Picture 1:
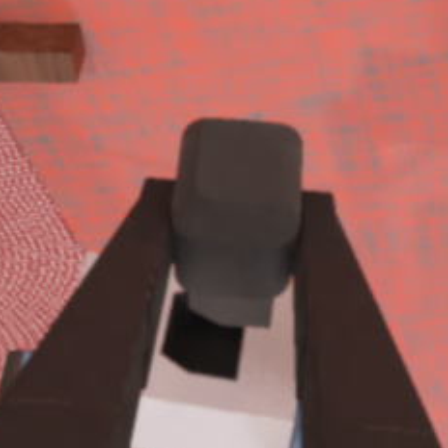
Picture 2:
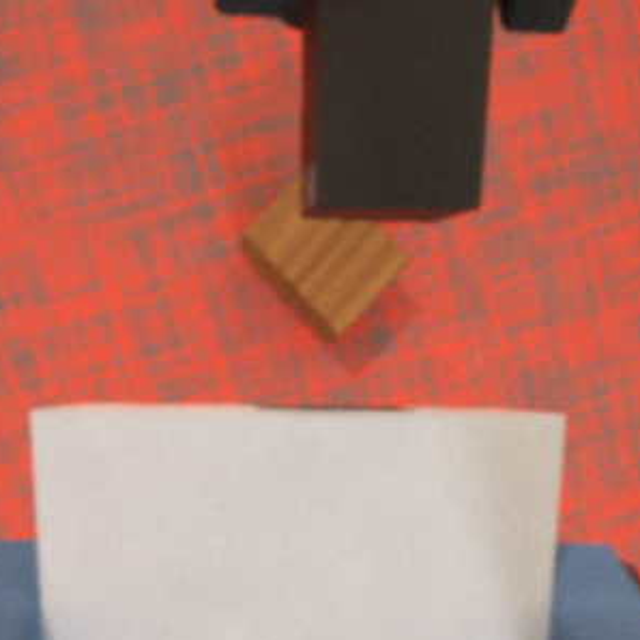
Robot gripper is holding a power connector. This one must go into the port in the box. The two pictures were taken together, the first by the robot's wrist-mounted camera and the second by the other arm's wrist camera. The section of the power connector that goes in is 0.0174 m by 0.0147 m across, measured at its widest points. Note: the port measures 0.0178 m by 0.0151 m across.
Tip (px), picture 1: [232, 278]
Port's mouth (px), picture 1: [205, 328]
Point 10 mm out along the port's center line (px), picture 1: [206, 304]
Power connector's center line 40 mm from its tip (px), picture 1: [239, 172]
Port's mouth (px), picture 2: [333, 408]
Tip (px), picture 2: [381, 215]
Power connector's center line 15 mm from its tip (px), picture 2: [388, 39]
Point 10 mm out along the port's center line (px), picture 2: [335, 304]
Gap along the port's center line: 1.84 cm
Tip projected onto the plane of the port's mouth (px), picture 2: [375, 408]
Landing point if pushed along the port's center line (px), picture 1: [229, 324]
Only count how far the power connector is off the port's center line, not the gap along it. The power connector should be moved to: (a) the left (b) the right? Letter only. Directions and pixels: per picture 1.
a
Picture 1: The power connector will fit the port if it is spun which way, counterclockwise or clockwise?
clockwise
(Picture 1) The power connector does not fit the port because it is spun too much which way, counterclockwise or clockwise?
counterclockwise
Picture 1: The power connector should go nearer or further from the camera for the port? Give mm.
Nearer, 1.0 mm.
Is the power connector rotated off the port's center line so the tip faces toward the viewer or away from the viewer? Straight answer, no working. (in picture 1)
Away
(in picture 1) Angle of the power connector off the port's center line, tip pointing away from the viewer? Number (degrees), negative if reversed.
+4.8
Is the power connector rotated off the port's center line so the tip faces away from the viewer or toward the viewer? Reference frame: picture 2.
Away
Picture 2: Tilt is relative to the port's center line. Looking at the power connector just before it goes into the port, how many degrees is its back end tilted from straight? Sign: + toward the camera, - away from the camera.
+4.8°
